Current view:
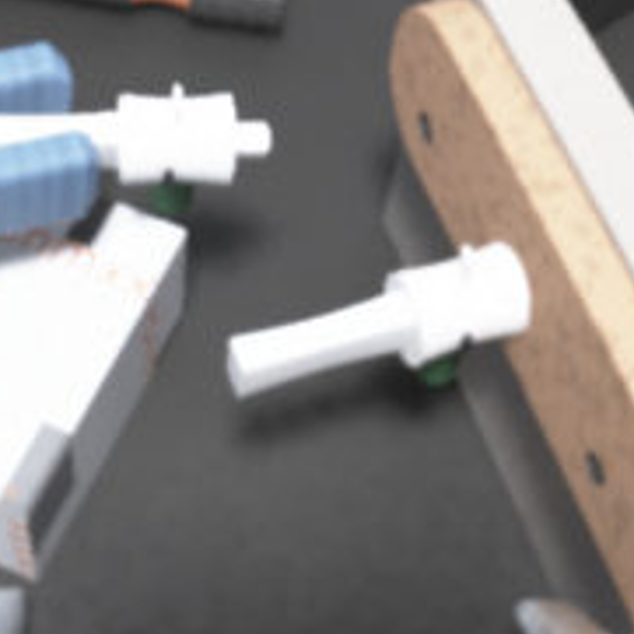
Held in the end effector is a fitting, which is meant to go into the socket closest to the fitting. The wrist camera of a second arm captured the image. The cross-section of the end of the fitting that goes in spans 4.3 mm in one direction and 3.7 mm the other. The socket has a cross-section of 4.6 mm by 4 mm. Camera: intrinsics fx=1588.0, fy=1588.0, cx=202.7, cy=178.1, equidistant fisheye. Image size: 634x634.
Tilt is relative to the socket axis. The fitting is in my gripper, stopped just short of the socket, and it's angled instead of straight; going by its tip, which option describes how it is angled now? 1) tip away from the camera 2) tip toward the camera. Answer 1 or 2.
2
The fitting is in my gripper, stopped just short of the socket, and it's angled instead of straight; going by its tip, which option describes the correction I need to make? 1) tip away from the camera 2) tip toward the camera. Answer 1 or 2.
1
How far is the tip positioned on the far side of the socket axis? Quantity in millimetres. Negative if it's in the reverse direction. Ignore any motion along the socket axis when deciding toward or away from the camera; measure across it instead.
2
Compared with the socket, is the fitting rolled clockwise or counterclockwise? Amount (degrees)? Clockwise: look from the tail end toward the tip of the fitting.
Can't tell exactly from this view: somewhere between 49° clockwise and 1° counterclockwise. A closer look or another angle would help.
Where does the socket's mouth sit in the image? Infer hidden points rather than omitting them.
[425, 128]
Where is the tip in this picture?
[266, 139]
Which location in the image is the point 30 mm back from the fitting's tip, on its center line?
[36, 141]
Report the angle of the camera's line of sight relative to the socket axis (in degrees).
70°
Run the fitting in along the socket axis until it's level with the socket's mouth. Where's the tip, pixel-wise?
[414, 102]
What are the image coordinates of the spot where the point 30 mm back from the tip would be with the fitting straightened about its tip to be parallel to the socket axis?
[44, 196]
